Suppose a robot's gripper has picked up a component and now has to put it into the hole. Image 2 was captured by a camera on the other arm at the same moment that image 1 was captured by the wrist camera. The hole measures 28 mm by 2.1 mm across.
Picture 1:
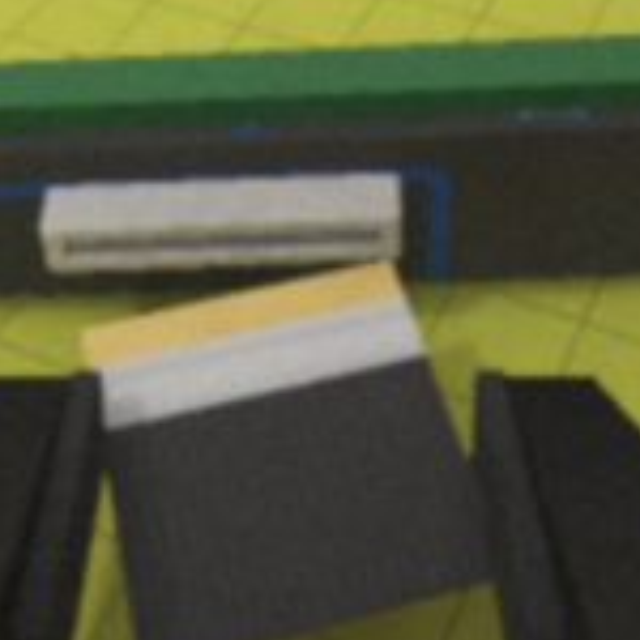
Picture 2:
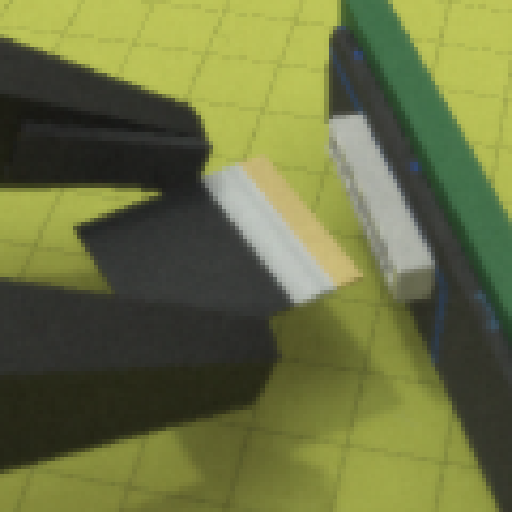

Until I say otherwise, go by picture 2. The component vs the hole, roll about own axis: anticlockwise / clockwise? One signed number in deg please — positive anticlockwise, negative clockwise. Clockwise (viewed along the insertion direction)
-1
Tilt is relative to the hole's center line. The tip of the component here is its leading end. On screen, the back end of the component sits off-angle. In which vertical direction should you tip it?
Up
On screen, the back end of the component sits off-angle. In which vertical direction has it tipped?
Down
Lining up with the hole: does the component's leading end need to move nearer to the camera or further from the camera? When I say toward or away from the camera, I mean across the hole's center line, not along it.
Further
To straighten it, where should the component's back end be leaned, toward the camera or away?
It should be leaned away from the camera.
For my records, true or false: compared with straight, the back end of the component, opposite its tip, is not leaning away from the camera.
True
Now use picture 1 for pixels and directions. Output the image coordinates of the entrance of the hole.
(222, 245)
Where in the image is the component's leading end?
(238, 297)
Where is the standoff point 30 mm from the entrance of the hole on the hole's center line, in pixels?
(207, 558)
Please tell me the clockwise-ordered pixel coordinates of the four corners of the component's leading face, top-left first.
(85, 328), (385, 261), (385, 266), (87, 334)
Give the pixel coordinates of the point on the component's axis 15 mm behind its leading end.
(281, 448)
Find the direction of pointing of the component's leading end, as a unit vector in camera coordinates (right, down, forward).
[-0.24, -0.63, 0.74]
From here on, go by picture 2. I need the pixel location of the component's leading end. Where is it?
(311, 214)
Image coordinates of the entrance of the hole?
(359, 207)
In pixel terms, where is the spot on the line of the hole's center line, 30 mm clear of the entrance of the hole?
(144, 244)
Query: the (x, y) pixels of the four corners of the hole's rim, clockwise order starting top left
(331, 137), (392, 272), (391, 283), (330, 148)
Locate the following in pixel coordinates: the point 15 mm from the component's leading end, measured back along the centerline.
(211, 253)
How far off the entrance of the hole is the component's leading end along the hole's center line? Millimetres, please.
7 mm
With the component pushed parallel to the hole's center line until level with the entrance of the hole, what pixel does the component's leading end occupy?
(364, 205)
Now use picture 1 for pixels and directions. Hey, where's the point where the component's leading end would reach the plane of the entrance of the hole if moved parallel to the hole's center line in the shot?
(240, 230)
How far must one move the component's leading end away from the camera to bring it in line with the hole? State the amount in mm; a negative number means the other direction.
2
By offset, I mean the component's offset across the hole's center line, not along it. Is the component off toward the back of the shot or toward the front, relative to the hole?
Toward the front
